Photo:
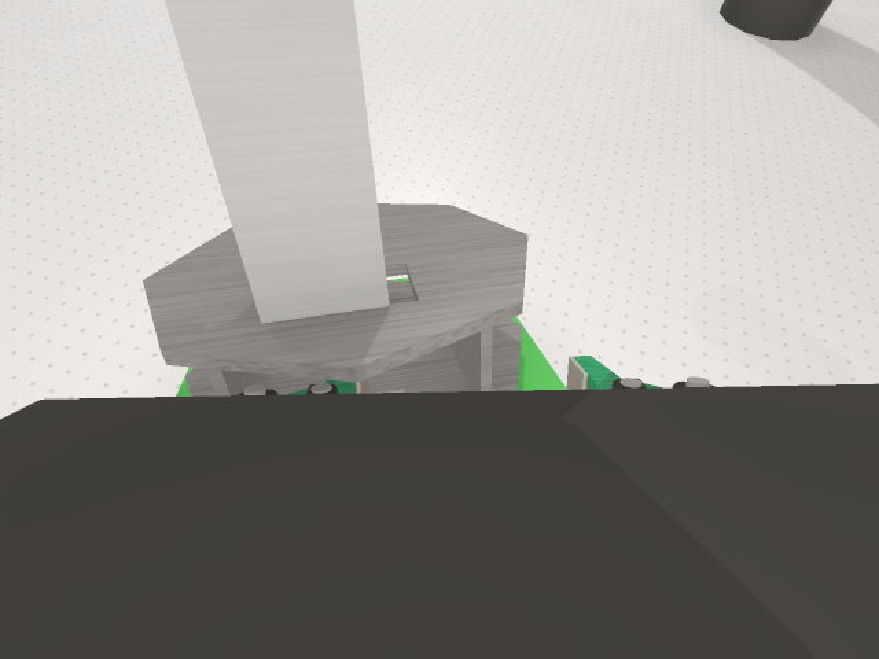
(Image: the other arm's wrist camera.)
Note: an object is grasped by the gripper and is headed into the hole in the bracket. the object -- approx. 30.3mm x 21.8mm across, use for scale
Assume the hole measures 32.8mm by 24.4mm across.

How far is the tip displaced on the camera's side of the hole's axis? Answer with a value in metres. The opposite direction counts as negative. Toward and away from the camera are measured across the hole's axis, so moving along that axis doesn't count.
0.0036

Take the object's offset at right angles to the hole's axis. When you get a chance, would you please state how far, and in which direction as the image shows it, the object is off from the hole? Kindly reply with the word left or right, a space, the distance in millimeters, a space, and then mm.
left 6.6 mm

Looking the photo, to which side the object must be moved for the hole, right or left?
Right

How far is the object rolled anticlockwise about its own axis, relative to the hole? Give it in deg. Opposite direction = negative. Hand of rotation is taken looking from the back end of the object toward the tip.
0
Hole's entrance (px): [351, 287]
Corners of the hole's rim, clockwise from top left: [292, 276], [405, 262], [419, 300], [285, 318]
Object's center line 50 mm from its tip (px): [282, 72]
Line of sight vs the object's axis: 64 deg
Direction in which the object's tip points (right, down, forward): [0.04, 0.85, 0.53]
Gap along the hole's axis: 0.0010 m
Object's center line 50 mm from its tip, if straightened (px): [282, 72]
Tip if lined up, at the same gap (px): [351, 284]
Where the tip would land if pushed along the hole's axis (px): [327, 297]
